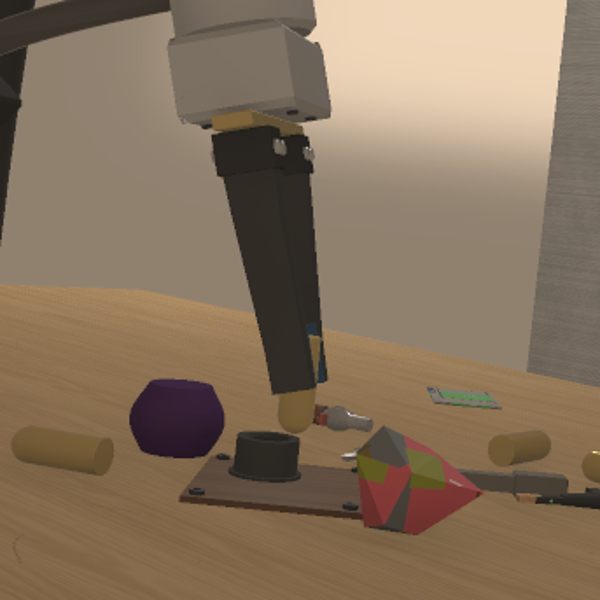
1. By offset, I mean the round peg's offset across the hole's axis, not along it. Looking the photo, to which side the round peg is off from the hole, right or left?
Right

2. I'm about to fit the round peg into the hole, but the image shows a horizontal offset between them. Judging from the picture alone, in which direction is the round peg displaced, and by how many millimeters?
Right, 10.1 mm.

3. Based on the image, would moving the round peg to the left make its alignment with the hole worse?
No
